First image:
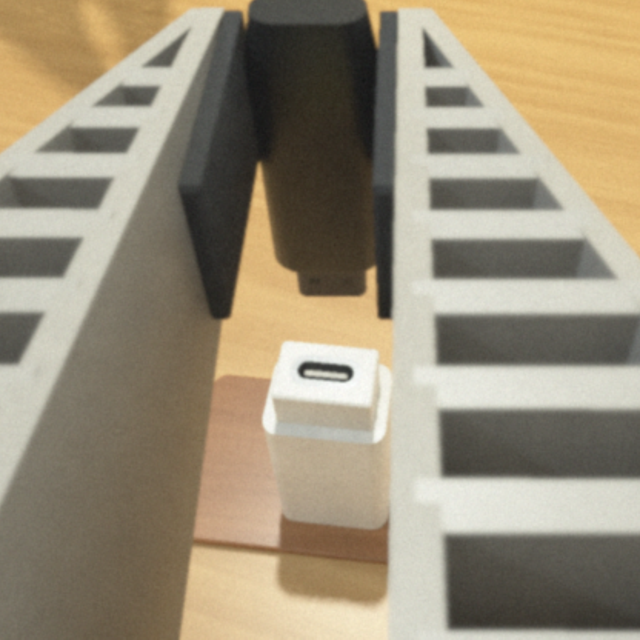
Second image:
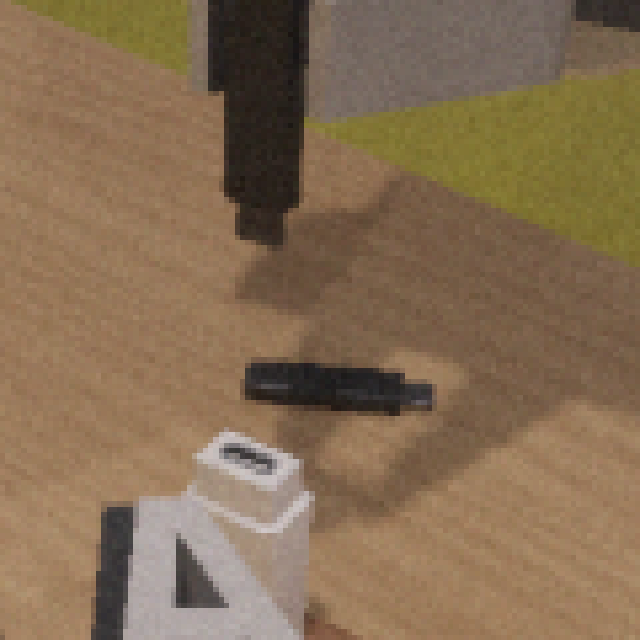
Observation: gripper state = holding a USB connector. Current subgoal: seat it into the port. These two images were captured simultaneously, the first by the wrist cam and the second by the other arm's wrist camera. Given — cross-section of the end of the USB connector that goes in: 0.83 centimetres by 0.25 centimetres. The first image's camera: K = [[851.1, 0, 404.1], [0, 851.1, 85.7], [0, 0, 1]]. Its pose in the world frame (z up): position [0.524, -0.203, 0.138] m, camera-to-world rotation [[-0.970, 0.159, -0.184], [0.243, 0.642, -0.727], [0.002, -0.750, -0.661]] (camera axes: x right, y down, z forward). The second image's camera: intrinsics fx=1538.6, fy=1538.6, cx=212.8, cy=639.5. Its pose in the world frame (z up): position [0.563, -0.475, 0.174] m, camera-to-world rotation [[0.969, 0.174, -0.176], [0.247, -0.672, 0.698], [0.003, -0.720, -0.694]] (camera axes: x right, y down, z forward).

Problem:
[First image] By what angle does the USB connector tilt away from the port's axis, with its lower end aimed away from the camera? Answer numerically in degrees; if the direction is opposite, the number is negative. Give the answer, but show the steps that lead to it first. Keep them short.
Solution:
Lower end at (333, 289)
30 mm back along its center line: (316, 106)
If it were straight, that would be at (316, 106)
The difference has a component of 0.0 px nearer to the camera
At about 6.95 px/mm, that's 0.0 / 6.95 = 0.0 mm
Its back end leans asin(0.0 / 30) = 0° that way
=> 0

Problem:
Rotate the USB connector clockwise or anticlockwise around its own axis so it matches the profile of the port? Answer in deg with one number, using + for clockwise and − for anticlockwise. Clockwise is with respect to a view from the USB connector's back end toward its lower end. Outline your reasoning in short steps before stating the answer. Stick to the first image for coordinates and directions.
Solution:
Across its lower end, its midline runs from (299, 289) to (366, 289)
Matched to the port, that would run from (299, 286) to (366, 292)
So it's rolled about 6° anticlockwise
=> +6

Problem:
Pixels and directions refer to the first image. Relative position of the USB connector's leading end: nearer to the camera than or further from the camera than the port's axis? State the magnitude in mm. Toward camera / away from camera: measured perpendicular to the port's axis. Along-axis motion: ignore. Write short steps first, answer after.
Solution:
The first image: lower end at (333, 289), port at (325, 371)
The second image: lower end at (260, 240), port at (248, 458)
Let g be the gap along the axis, d the offset away from the first image's camera, and s the offset to the right in the first image
s ≈ 2.1 mm
In the first image it looks 9.2 mm out along the axis: 0.51 g + 0.86 d - 0.01 s = 9.2
In the second image it looks 33.8 mm out along the axis: 0.8 g - 0.58 d + 0.18 s = 33.8
Solving: g = 34.7 mm, d = -9.8 mm
=> 9.8 mm nearer

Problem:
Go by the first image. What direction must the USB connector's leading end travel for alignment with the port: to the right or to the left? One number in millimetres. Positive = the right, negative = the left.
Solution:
-2.1

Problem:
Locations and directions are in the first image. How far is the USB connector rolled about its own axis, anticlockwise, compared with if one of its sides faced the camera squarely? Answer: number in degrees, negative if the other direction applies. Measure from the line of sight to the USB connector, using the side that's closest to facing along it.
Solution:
-8
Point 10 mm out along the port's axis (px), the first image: (321, 336)
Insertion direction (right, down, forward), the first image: [0.00, 0.75, 0.66]
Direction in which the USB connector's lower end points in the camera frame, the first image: [0.00, 0.75, 0.66]
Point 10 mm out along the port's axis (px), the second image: (249, 409)
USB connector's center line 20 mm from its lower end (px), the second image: (263, 118)
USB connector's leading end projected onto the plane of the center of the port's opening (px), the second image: (255, 423)
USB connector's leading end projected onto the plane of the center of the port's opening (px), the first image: (345, 429)
